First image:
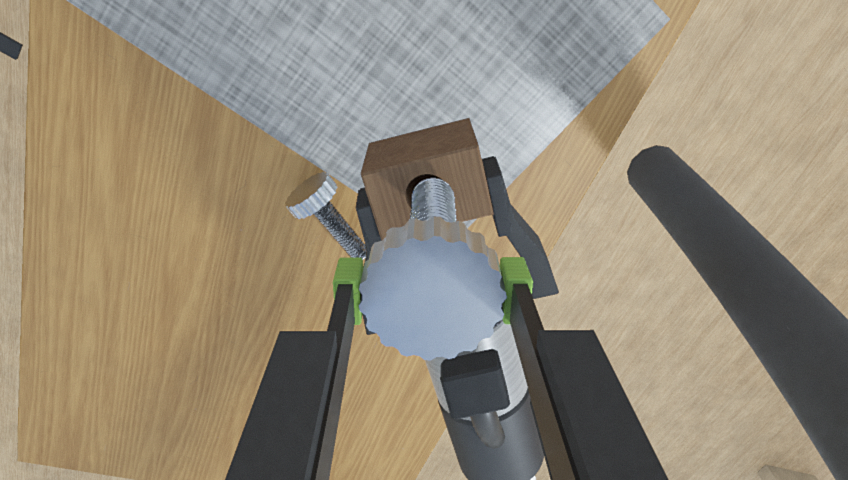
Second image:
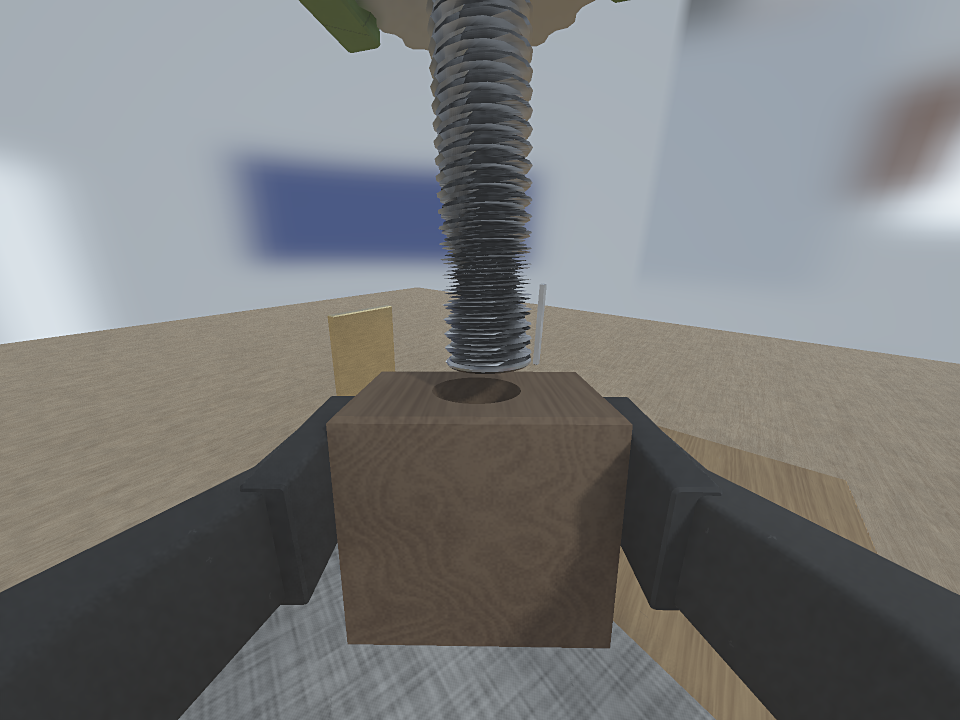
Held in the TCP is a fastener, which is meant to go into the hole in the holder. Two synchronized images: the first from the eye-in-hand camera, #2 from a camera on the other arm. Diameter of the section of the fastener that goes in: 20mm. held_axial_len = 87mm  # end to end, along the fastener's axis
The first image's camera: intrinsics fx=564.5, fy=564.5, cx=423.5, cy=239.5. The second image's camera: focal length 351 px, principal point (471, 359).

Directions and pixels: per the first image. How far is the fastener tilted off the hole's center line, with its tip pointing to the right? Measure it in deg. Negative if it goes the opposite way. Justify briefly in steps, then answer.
Tip at (433, 197)
50 mm back along its center line: (432, 248)
If it were straight, that would be at (436, 245)
The difference has a component of 3.9 px to the left
At about 2.62 px/mm, that's 3.9 / 2.62 = 1.5 mm
Its rear end leans asin(1.5 / 50) = 2° that way, so its tip points to the right
=> 2

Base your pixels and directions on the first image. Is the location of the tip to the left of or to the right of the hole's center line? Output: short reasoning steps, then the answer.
Tip at (433, 197), hole at (427, 194)
Gap along the axis ≈ 6.0 mm
Pushed straight in, it lands at (432, 192)
Its miss has a component of 5.7 px to the right
Scale that way ≈ 2.12 px/mm
Offset = 5.7 / 2.12 = 2.7 mm
=> right

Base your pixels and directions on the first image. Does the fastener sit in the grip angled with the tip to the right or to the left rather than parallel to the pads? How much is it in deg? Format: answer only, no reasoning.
right, 2 degrees

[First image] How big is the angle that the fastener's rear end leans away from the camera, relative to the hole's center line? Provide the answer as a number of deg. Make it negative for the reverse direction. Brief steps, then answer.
If it were straight, the fastener would be seen about 22° from end-on
It's seen about 23° from end-on
Its rear end leans 23 - 22 = 1° further from the camera, so its tip points nearer to the camera
=> 1

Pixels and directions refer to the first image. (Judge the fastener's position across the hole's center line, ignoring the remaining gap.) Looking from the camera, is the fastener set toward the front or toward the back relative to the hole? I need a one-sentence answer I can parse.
It is set toward the front.

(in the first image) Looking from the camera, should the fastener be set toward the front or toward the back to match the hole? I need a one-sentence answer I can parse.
It should be set toward the back.
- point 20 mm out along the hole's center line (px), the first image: (427, 211)
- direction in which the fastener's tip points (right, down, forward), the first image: [0.02, -0.46, 0.89]
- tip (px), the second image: (488, 363)
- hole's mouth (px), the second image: (476, 389)
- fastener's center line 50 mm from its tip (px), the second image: (482, 119)
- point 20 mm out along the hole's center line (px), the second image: (476, 302)
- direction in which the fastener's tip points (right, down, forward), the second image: [0.04, 0.97, 0.23]
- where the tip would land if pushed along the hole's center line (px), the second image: (488, 388)
